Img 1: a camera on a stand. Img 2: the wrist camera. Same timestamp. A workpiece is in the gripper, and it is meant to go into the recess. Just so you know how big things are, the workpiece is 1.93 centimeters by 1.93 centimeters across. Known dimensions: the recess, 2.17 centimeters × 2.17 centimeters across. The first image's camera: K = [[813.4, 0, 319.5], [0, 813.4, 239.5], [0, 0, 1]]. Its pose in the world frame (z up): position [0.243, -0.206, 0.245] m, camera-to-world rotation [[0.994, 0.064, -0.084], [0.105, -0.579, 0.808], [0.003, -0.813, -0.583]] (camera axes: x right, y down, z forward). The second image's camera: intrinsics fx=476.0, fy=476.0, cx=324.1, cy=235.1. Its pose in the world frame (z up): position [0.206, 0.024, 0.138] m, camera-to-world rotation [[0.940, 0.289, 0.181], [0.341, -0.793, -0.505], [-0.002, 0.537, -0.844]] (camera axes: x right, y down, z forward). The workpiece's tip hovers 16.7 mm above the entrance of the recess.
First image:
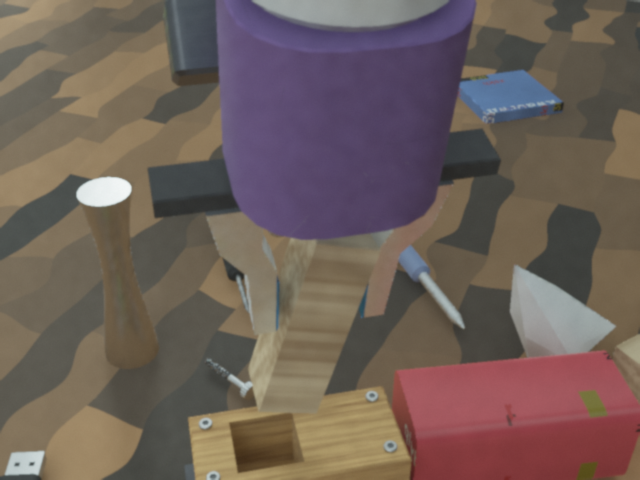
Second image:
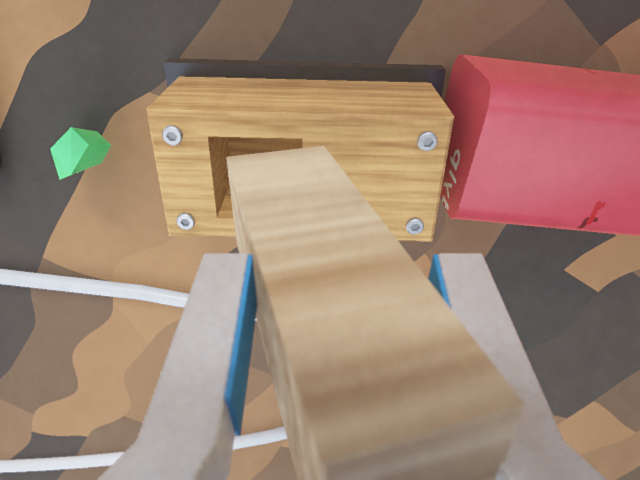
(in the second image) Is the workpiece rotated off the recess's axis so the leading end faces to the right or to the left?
Left
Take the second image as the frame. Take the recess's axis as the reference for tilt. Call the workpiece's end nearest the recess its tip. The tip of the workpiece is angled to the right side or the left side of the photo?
It is angled to the left side.
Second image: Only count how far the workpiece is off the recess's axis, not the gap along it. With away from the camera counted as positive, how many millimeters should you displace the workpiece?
6.5 mm
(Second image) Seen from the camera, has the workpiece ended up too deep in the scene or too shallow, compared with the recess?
Too shallow
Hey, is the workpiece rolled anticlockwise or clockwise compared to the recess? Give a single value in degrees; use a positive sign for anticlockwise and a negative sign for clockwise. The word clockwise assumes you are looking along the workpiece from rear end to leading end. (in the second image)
1.4
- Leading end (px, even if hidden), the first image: (281, 391)
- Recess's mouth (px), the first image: (265, 441)
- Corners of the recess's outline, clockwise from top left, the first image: (228, 422), (291, 412), (304, 461), (237, 473)
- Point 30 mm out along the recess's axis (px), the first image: (262, 376)
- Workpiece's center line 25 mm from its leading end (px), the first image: (302, 333)
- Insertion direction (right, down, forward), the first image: [0.00, 0.81, 0.58]
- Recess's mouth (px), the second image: (257, 180)
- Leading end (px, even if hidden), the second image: (278, 194)
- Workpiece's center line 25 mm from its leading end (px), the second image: (310, 262)
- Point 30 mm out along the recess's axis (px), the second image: (238, 250)
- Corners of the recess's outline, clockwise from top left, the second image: (207, 136), (302, 138), (302, 220), (216, 218)
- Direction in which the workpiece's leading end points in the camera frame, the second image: [-0.28, -0.52, 0.81]
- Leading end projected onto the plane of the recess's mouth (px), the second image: (284, 161)
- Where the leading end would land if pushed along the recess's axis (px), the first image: (282, 426)
